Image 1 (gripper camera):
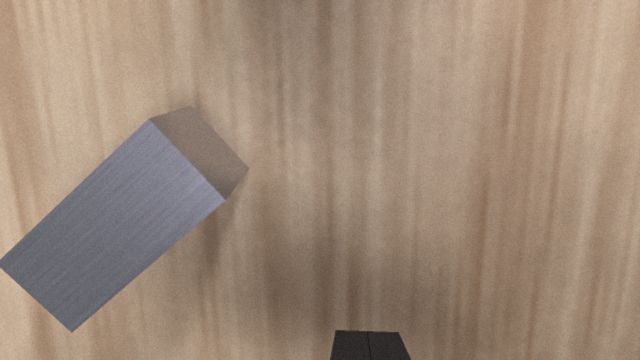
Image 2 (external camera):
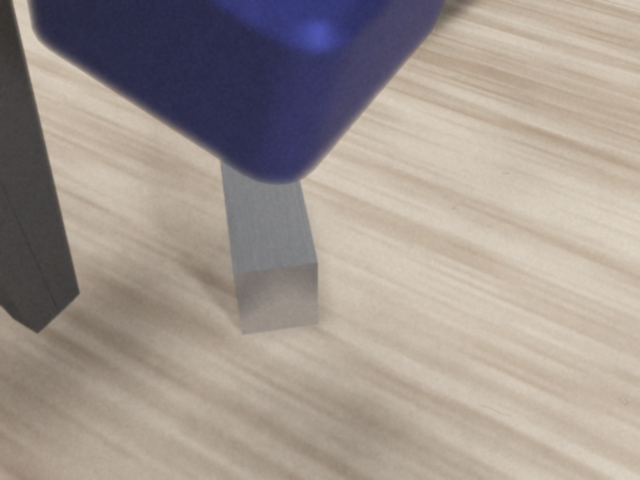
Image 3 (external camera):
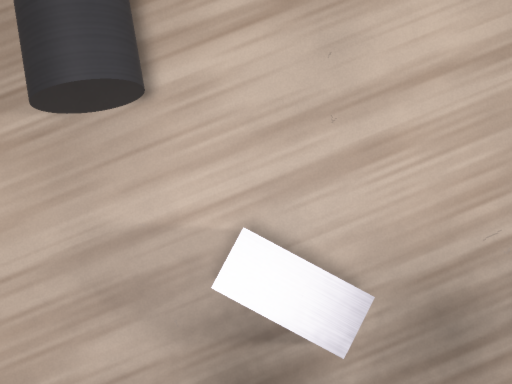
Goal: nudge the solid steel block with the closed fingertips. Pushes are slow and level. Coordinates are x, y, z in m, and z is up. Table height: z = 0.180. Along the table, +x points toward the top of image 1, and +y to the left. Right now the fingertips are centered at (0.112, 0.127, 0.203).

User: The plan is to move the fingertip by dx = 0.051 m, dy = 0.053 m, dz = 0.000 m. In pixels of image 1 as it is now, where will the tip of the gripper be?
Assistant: (130, 138)

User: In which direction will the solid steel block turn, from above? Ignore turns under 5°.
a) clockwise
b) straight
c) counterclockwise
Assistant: c

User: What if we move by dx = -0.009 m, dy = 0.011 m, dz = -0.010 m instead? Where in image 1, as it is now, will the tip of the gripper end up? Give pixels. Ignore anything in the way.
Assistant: (322, 348)

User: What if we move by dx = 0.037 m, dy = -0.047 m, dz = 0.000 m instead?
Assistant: (579, 202)

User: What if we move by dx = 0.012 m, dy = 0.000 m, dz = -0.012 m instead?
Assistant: (363, 278)
